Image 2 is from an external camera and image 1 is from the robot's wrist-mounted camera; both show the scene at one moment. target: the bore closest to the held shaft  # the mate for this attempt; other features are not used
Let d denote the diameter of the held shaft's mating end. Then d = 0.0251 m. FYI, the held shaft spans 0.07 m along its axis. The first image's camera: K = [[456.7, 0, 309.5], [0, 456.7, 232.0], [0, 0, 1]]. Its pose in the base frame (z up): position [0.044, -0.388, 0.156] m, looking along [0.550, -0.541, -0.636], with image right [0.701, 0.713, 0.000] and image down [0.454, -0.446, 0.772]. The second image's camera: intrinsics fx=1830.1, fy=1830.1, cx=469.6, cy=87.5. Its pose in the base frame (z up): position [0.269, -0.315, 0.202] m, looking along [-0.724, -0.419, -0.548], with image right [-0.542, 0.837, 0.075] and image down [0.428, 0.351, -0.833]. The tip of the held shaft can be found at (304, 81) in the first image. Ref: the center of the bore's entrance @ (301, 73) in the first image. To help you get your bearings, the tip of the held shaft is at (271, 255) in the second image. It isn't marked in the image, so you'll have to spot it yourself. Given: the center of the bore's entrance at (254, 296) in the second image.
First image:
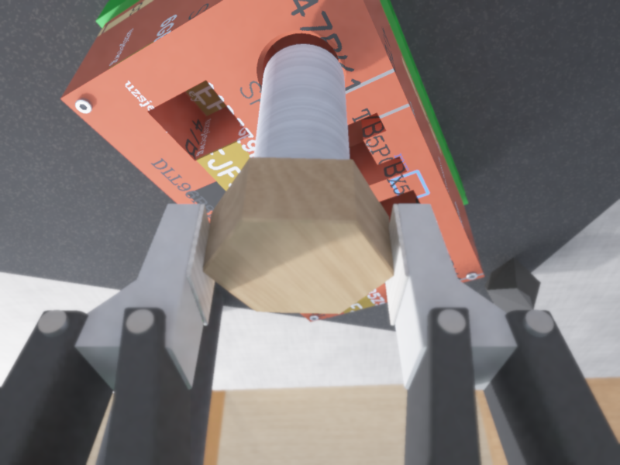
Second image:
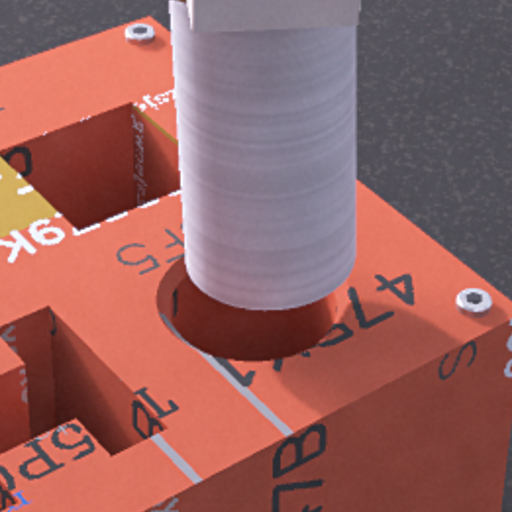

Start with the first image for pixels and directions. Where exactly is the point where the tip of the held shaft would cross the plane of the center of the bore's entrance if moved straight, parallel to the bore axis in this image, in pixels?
(304, 67)
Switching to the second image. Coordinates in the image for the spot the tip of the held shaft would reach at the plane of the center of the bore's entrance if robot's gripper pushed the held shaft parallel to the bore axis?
(270, 298)
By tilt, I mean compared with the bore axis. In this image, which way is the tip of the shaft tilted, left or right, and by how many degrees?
Right, 2 degrees
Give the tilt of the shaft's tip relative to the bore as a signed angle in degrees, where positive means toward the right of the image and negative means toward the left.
+2°
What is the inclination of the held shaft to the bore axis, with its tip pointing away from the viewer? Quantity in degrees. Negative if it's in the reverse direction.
0
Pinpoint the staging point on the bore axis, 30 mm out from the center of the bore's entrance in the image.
(256, 133)
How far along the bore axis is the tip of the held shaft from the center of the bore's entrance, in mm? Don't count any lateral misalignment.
8.4 mm
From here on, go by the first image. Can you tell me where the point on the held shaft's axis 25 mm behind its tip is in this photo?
(302, 135)
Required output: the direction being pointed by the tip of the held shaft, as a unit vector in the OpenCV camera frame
[0.01, -0.79, 0.61]
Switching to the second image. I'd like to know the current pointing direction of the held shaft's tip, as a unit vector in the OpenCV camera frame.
[-0.04, 0.83, 0.55]
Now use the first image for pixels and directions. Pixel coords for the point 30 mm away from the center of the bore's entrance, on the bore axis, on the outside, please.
(300, 132)
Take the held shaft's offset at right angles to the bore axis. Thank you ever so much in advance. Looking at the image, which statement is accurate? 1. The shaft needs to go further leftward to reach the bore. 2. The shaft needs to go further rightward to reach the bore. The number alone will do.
1
